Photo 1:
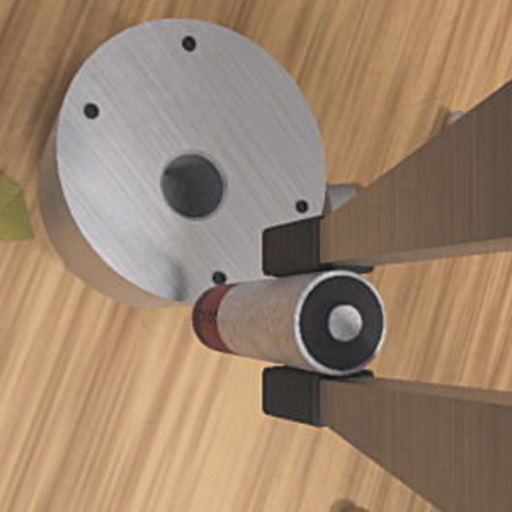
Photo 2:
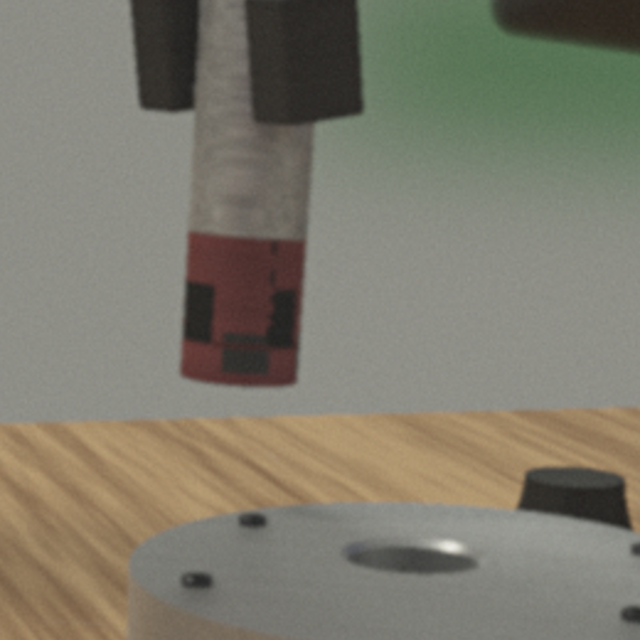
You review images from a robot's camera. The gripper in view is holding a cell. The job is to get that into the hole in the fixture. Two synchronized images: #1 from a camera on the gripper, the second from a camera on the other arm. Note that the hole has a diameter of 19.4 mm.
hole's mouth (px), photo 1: (194, 185)
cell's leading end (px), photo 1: (223, 318)
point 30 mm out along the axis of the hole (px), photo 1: (233, 161)
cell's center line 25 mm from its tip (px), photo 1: (257, 319)
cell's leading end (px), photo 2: (238, 380)
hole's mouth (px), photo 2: (413, 555)
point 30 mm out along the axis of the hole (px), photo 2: (423, 350)
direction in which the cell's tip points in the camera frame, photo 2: [-0.08, 0.98, 0.19]
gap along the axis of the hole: 0.0197 m
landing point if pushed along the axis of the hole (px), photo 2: (235, 504)
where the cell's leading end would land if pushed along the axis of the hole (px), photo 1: (199, 318)

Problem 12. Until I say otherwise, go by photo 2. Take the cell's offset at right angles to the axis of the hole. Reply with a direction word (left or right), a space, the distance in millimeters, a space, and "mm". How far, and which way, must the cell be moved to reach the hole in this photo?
right 27.2 mm

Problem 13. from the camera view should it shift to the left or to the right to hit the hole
to the right

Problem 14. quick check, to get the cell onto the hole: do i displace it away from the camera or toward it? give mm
toward the camera, 29.3 mm

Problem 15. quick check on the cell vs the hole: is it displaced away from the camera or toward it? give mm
away from the camera, 29.3 mm

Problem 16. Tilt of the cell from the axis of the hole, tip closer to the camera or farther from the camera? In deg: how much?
3° closer

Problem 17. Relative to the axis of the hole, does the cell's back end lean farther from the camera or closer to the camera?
farther

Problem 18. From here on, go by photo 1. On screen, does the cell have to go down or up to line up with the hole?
Up

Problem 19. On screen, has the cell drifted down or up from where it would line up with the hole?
Down
